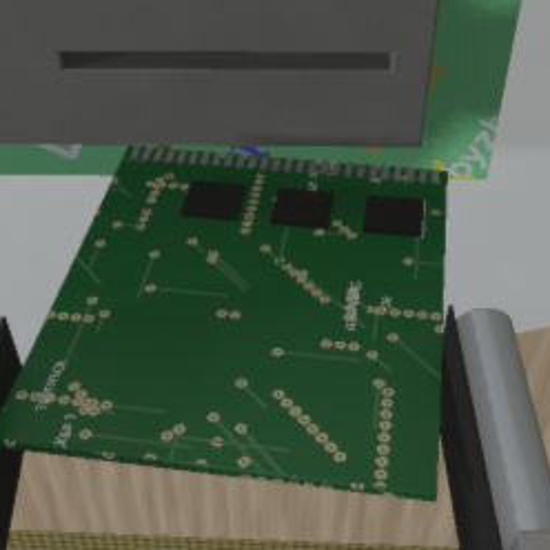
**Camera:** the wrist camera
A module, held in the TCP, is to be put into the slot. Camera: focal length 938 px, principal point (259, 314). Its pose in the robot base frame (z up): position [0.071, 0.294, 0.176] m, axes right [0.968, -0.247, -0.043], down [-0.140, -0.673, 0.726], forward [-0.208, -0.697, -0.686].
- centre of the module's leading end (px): (284, 161)
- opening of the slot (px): (225, 62)
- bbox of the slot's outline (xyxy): [59, 53, 392, 71]
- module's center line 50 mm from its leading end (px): (229, 378)
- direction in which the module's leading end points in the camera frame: [0.16, -0.68, 0.72]
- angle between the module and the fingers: 11°
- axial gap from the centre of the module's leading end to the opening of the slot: 11.5 mm
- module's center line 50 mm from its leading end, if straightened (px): (275, 395)
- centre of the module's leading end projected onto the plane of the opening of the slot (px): (286, 121)
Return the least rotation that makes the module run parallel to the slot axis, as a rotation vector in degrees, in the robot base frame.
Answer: [5, 6, 0]
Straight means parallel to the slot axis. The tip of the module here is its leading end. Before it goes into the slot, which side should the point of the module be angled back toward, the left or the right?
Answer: It should be angled back toward the left.
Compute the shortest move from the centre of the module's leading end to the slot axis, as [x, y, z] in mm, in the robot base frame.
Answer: [-7.3, 13.6, 0.0]
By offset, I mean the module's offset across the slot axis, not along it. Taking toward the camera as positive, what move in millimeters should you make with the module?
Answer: 10.6 mm
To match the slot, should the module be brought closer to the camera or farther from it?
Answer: Closer
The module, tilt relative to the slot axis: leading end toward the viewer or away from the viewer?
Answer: away
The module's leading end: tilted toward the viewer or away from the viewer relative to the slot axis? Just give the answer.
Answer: away
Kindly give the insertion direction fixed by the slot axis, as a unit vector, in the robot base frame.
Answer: [0.00, 0.00, -1.00]
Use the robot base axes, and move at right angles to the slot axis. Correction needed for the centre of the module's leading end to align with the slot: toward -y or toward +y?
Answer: +y
